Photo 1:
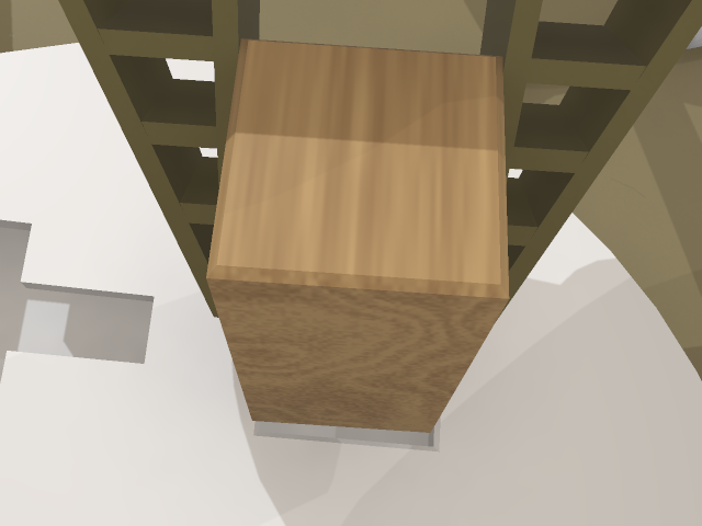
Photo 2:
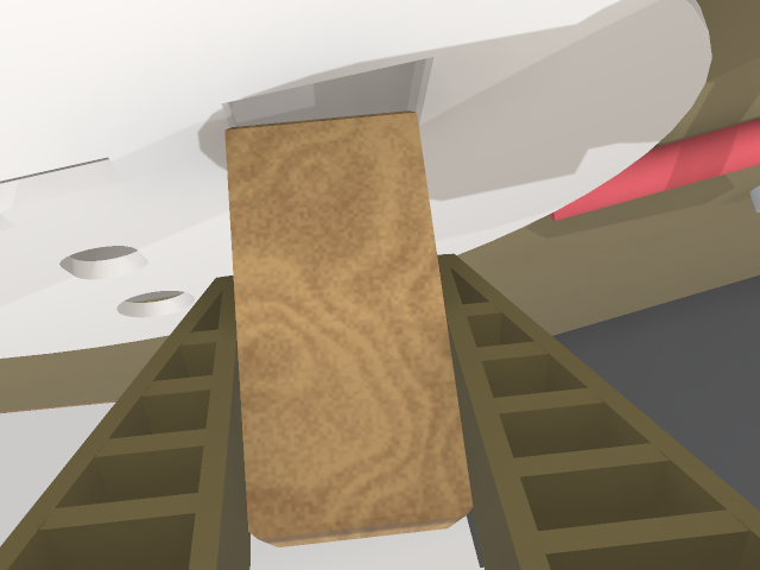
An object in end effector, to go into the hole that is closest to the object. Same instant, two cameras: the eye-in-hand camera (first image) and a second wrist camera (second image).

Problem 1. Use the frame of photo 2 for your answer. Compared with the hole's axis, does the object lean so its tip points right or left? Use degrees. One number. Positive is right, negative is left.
+7

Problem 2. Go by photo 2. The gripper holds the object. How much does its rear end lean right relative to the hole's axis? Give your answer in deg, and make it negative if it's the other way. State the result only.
-7

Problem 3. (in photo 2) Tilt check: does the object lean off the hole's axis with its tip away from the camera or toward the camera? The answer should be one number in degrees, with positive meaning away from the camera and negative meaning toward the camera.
+9

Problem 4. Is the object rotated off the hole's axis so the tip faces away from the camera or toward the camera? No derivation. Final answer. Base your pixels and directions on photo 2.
away
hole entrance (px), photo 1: (354, 350)
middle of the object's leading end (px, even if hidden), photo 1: (346, 344)
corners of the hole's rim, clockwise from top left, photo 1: (276, 258), (441, 277), (434, 446), (258, 431)
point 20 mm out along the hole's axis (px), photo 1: (372, 333)
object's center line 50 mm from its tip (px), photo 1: (357, 234)
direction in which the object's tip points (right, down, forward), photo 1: [-0.03, 0.41, 0.91]
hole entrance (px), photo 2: (330, 121)
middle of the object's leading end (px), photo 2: (325, 160)
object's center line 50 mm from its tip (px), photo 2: (350, 406)
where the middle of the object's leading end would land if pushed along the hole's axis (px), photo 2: (316, 125)
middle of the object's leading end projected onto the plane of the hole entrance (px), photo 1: (340, 350)
